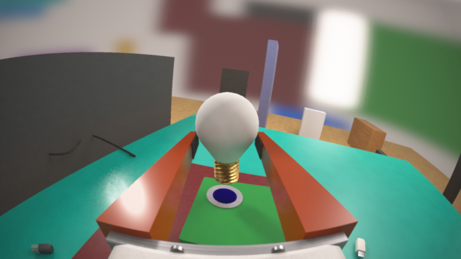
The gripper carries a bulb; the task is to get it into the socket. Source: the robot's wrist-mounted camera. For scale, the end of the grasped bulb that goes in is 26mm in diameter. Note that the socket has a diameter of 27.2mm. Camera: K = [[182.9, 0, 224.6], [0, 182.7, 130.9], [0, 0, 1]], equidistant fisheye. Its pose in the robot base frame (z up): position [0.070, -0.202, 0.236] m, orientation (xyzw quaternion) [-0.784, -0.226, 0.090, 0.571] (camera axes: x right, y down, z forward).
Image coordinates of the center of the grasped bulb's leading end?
(226, 178)

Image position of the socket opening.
(224, 195)

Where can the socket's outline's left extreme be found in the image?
(212, 193)

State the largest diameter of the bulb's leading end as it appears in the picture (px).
22

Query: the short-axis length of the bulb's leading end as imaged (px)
12

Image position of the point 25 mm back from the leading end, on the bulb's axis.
(226, 157)

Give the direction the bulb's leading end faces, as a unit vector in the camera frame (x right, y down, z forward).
[0.00, 0.94, 0.33]

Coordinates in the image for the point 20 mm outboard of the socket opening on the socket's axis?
(227, 181)

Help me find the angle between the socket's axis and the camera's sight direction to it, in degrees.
51

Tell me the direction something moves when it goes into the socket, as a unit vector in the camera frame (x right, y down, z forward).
[-0.12, 0.94, 0.33]

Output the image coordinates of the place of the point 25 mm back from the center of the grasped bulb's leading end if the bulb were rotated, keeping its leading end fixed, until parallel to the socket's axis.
(229, 157)

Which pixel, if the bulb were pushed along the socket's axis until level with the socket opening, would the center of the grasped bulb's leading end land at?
(224, 193)

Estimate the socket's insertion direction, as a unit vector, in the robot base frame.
[0.00, 0.00, -1.00]

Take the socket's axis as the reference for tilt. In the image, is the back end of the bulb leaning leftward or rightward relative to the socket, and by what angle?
Leftward, 6°

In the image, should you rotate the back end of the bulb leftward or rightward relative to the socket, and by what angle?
Rightward, 6°

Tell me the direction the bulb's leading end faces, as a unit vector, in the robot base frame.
[0.10, 0.05, -0.99]

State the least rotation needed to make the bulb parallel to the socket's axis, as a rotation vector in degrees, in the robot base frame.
[-3, 6, 0]

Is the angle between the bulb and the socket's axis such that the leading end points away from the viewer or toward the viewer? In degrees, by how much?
1° away

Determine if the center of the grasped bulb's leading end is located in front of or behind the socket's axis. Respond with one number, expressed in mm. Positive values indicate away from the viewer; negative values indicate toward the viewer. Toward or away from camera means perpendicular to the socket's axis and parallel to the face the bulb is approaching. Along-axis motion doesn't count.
4
